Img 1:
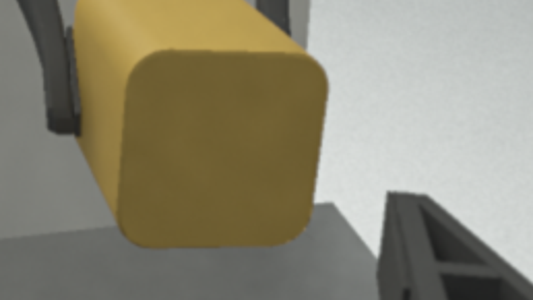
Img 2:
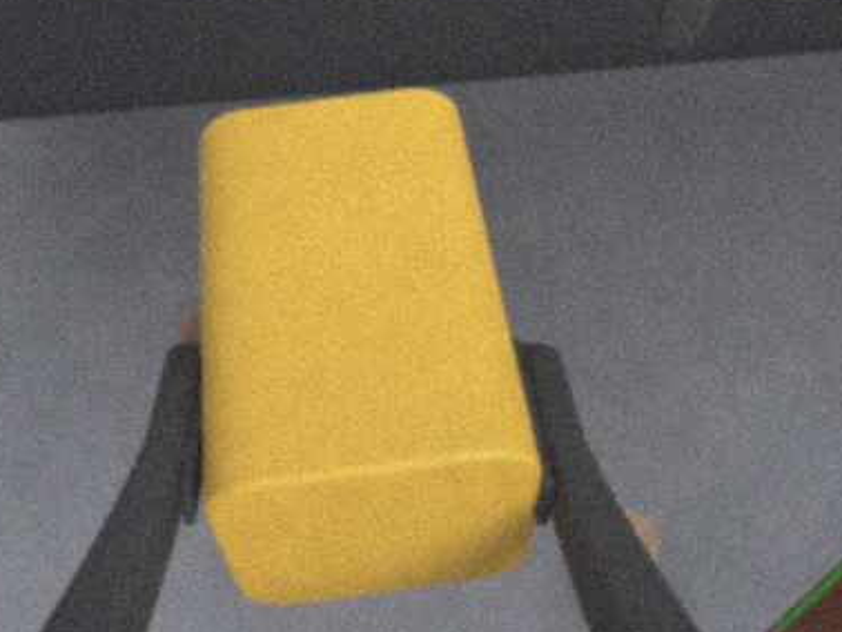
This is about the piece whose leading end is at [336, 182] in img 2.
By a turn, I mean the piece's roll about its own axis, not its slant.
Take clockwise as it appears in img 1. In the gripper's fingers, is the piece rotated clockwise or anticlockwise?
clockwise

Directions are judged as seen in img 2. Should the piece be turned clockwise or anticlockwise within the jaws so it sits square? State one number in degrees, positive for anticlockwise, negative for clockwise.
-5

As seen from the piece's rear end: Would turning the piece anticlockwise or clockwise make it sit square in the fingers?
clockwise

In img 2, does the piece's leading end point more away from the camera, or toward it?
away

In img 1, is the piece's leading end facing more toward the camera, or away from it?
toward

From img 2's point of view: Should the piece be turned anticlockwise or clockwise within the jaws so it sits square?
clockwise
